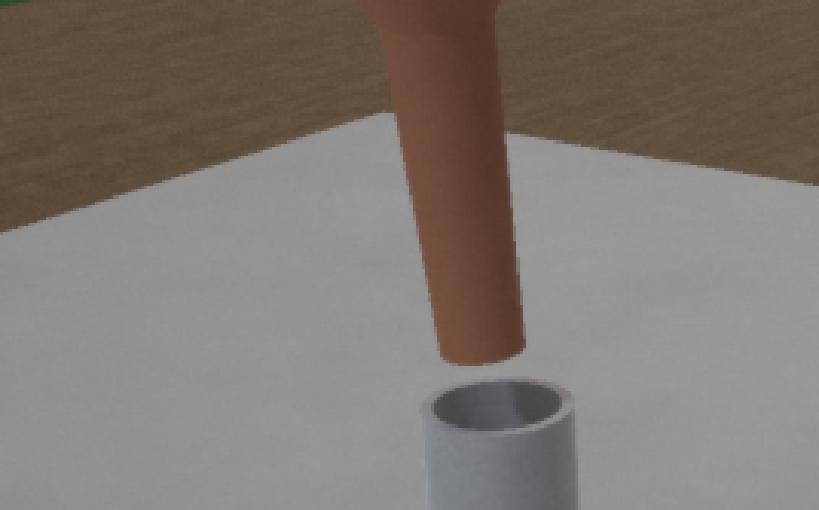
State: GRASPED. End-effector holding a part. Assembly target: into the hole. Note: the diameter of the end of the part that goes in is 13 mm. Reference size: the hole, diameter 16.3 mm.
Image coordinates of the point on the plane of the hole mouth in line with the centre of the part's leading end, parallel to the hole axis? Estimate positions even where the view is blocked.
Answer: (486, 412)

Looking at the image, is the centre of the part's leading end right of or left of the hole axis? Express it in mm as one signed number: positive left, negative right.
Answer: 1

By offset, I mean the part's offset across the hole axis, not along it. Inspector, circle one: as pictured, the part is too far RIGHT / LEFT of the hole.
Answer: Left

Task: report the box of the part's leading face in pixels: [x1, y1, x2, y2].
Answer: [440, 333, 525, 366]

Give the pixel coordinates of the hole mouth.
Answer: (497, 404)

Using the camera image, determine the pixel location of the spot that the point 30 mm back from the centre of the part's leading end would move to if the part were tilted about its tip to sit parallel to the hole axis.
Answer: (467, 104)

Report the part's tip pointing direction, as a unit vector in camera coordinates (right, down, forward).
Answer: [0.08, 0.89, 0.45]

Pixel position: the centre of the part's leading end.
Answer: (482, 349)

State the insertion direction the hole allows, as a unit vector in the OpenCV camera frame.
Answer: [0.02, 0.90, 0.43]

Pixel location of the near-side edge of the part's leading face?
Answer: (483, 365)

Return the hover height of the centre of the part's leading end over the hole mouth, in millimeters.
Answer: 8 mm

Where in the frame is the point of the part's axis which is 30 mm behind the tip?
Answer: (448, 106)
